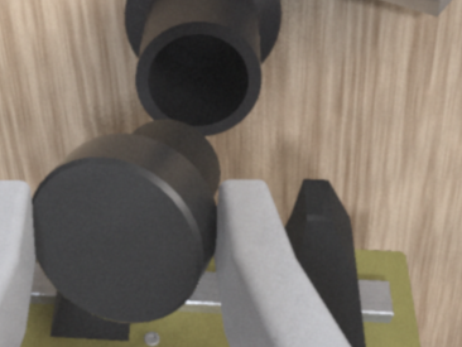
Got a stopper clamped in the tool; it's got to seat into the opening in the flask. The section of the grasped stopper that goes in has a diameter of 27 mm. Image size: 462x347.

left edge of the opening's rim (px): (147, 78)
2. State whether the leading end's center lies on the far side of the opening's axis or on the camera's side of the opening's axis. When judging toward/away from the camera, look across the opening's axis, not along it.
far side
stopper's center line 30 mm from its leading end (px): (126, 225)
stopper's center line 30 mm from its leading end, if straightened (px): (162, 244)
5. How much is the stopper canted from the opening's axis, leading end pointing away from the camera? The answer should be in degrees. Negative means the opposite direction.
+6
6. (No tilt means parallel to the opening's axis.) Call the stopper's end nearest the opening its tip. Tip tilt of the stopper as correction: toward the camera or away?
As correction, the tip should be tilted 6° toward the camera.
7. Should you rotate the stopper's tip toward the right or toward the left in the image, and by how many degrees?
Toward the left, 15°
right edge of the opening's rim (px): (248, 85)
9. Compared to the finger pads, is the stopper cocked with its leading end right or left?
right
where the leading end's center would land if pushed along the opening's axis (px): (177, 94)
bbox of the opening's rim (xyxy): [147, 34, 248, 126]
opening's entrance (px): (197, 81)
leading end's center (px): (170, 168)
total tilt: 16 deg
